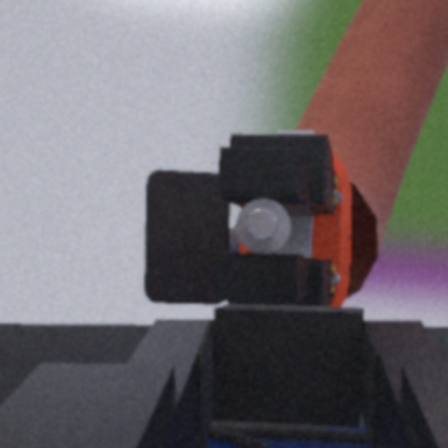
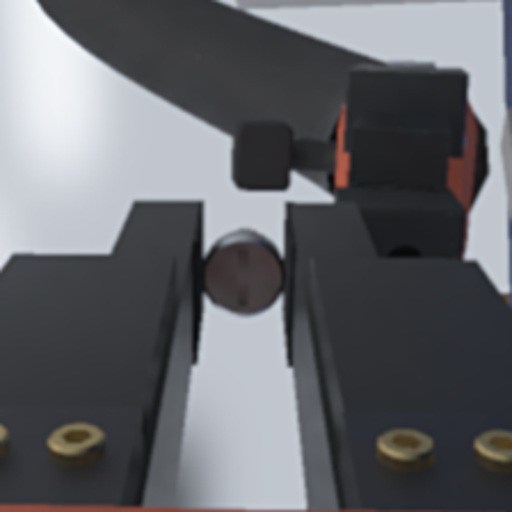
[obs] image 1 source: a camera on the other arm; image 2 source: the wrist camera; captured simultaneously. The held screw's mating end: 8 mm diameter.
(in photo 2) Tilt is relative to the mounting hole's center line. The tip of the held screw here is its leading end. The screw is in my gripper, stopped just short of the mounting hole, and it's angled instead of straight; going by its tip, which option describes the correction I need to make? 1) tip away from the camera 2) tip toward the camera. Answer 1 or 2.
2
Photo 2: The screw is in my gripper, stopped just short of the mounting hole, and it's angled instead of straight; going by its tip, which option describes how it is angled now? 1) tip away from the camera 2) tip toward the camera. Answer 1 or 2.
1
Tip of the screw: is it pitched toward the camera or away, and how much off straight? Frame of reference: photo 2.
Away, 7°
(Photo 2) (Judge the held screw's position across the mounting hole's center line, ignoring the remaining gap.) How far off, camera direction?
12 mm too close to the camera.
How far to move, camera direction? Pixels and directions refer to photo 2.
12 mm away from the camera.
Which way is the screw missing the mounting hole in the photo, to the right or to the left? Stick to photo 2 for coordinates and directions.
It's missing it to the left.
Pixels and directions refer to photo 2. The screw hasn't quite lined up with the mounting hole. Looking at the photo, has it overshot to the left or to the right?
It has overshot to the left.
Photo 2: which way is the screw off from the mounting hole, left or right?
left
